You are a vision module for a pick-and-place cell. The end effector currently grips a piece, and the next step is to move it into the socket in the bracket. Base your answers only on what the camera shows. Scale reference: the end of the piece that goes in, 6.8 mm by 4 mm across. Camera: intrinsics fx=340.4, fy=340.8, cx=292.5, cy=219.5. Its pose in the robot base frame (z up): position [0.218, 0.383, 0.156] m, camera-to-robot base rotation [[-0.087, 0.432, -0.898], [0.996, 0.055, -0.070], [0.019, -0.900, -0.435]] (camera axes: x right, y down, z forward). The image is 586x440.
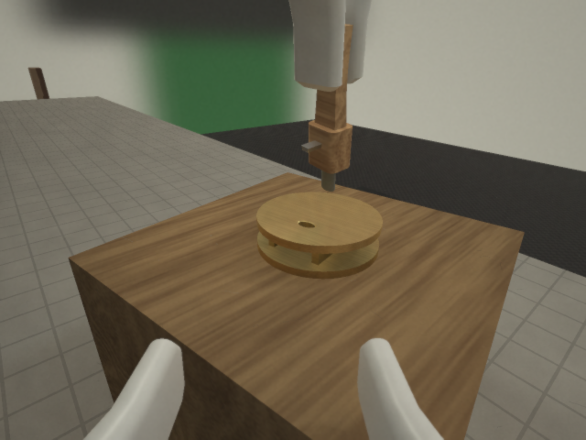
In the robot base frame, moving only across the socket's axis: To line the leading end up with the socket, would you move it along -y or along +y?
-y
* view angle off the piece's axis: 59.3°
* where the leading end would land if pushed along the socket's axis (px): (326, 214)
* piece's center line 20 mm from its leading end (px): (329, 140)
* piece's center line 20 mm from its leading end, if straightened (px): (331, 137)
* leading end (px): (328, 188)
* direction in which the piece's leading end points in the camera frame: [0.03, 0.81, 0.59]
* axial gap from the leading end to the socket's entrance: 12 mm
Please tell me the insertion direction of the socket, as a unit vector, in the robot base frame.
[0.00, 0.00, -1.00]
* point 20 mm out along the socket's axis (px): (308, 175)
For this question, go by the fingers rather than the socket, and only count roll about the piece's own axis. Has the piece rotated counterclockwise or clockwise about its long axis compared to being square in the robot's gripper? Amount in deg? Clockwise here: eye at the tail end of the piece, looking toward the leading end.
Unclear from this view: somewhere between 33.0° clockwise and 5.0° clockwise. A closer look or another angle would help.
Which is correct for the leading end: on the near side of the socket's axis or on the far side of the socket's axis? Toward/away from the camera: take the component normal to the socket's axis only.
far side
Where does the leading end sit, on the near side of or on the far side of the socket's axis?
far side
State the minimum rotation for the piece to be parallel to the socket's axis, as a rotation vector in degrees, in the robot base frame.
[-2, -11, 0]
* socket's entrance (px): (306, 224)
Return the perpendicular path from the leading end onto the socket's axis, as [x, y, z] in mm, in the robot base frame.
[10.0, -7.7, 0.0]
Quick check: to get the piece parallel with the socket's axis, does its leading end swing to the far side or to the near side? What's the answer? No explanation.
near side
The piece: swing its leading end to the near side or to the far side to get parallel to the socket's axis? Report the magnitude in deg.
10.5° to the near side
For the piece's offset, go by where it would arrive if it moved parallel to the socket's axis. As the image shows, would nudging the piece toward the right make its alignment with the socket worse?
Yes
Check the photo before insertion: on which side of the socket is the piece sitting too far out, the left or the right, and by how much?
The right, 8 mm
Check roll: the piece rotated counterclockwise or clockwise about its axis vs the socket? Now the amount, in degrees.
Can't tell exactly from this view: probably between 27.0° clockwise and 1.0° counterclockwise. A closer look or another angle would help.
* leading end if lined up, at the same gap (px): (307, 196)
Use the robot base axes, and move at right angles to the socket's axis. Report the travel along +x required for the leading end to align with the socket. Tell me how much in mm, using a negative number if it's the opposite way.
10
